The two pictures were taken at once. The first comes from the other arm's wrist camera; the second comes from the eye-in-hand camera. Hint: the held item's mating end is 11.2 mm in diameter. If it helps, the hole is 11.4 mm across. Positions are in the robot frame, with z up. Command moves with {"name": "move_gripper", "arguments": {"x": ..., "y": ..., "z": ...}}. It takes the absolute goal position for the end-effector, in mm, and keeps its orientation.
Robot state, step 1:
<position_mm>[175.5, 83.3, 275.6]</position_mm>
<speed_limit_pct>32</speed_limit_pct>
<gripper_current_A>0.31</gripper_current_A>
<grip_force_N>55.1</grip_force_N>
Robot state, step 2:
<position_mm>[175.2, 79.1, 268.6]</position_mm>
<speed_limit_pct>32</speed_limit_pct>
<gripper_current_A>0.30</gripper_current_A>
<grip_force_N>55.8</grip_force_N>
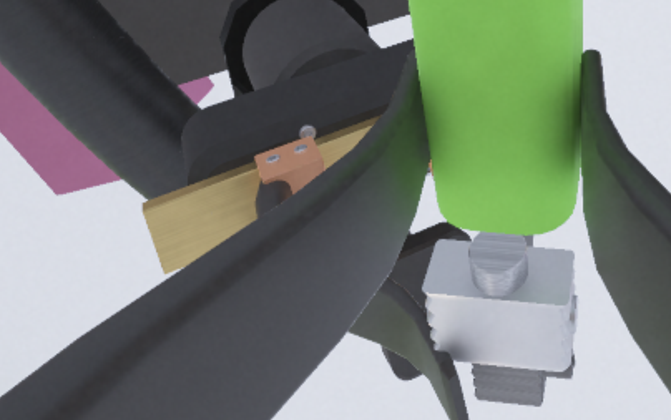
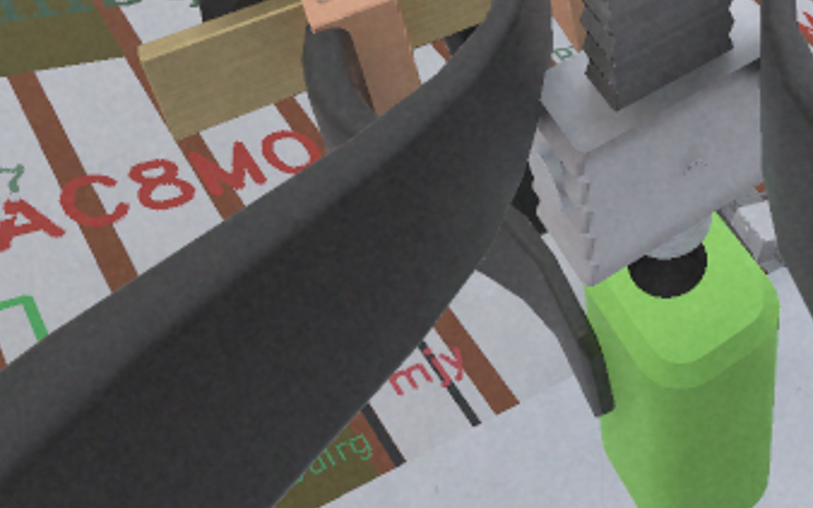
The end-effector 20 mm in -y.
{"name": "move_gripper", "arguments": {"x": 175.2, "y": 59.1, "z": 268.6}}

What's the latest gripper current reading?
0.30 A

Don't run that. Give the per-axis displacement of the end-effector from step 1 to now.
[-0.3, -4.2, -7.0]
